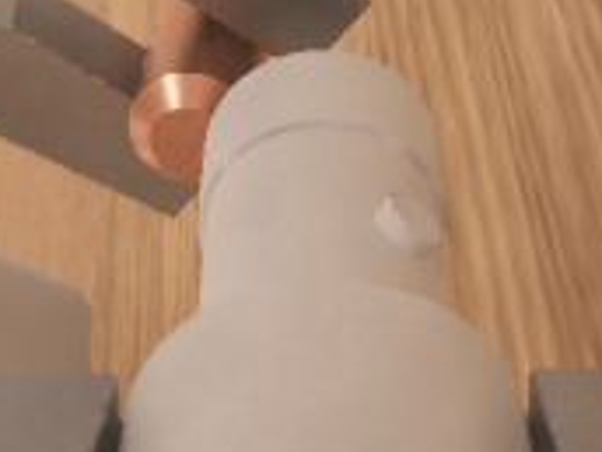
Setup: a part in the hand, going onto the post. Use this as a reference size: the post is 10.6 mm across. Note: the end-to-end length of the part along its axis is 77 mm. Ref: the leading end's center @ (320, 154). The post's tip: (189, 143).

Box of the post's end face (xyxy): [149, 107, 229, 177]
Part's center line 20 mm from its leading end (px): (322, 302)
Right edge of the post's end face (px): (228, 150)
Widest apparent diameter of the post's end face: 81 px
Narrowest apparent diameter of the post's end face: 68 px
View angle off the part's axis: 31°
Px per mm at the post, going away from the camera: 10.4
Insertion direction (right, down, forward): [0.09, -0.67, 0.73]
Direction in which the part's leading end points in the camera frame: [0.03, -0.65, 0.76]
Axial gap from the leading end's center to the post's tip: 1.5 mm
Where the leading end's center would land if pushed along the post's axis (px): (322, 144)
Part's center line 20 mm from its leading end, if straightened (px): (303, 308)

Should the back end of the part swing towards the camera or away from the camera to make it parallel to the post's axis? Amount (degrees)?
2° away

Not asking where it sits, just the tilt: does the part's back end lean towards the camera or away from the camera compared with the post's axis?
Towards

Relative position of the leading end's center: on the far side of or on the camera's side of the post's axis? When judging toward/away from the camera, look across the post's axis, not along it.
Camera's side
